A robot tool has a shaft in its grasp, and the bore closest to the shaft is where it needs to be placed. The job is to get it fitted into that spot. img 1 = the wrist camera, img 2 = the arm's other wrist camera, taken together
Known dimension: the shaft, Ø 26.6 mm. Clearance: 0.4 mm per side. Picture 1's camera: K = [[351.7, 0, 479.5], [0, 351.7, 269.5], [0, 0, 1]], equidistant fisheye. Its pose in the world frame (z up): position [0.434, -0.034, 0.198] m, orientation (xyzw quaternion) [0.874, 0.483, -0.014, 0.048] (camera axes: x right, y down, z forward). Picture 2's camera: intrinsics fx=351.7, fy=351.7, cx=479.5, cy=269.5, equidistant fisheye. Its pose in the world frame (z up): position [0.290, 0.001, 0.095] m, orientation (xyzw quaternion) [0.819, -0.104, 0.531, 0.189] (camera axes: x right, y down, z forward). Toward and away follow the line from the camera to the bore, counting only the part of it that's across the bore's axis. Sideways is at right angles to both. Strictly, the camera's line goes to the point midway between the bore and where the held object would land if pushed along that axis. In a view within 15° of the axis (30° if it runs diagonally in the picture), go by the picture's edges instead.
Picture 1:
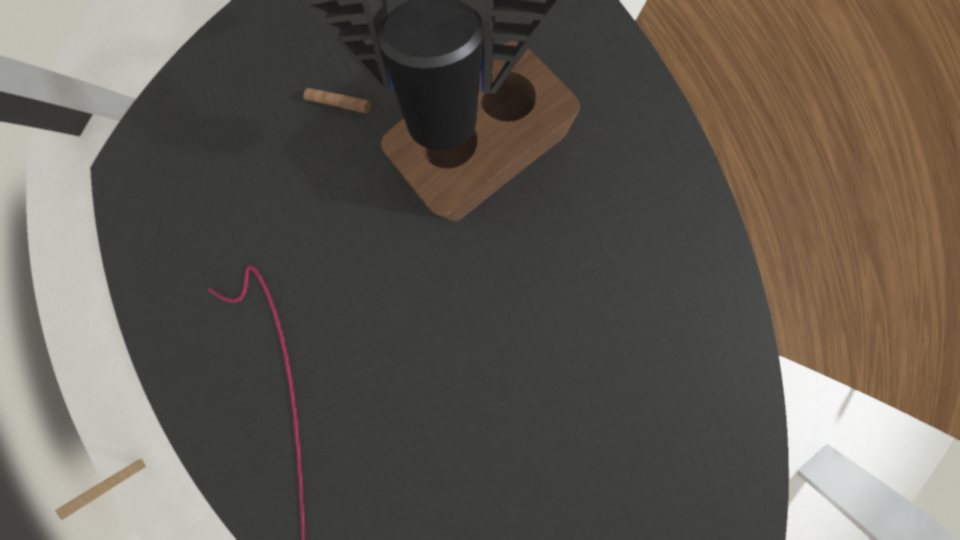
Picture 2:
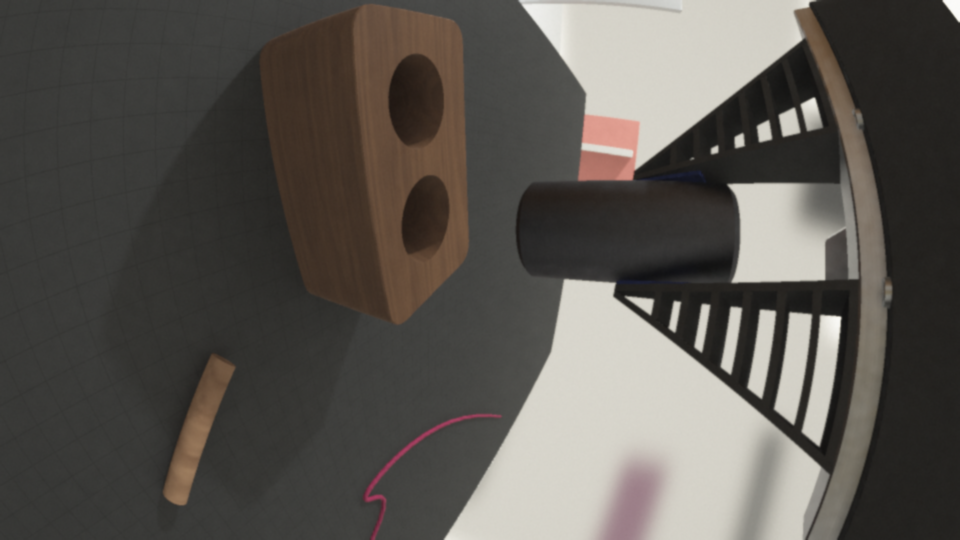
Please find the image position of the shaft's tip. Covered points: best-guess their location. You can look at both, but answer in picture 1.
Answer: [441, 121]
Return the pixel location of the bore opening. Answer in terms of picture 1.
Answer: [448, 140]
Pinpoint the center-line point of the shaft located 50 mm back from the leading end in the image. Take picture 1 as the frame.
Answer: [431, 34]
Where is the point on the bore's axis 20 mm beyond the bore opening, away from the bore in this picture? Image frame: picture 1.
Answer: [441, 127]
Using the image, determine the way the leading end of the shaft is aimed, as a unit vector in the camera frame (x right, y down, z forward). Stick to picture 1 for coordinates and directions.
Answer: [-0.04, 0.07, 1.00]
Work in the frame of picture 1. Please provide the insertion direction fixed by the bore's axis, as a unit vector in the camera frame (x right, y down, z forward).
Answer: [0.07, -0.07, 1.00]
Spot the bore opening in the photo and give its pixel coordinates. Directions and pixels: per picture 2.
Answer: [427, 219]
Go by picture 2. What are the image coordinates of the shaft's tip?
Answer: [531, 229]
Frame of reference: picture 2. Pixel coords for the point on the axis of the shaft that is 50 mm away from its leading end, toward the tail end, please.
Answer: [715, 236]
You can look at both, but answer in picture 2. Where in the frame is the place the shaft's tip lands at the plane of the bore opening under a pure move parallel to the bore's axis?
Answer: [432, 213]
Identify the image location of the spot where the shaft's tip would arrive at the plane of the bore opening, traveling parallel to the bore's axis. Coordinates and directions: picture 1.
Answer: [453, 144]
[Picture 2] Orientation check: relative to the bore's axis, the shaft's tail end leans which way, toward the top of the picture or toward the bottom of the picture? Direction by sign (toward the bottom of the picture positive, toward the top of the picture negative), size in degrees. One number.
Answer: -8
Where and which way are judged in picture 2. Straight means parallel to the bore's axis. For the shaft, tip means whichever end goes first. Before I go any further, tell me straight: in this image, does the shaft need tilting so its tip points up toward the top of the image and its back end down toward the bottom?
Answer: Yes
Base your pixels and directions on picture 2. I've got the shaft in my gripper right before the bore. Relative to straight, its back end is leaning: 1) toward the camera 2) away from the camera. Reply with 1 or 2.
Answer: 1
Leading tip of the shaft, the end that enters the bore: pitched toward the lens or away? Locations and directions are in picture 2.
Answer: Away
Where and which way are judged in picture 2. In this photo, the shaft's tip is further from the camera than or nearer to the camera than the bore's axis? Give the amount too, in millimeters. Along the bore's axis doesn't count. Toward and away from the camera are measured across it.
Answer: further, 2.4 mm
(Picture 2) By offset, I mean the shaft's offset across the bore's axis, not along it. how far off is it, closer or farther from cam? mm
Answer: farther, 2.4 mm
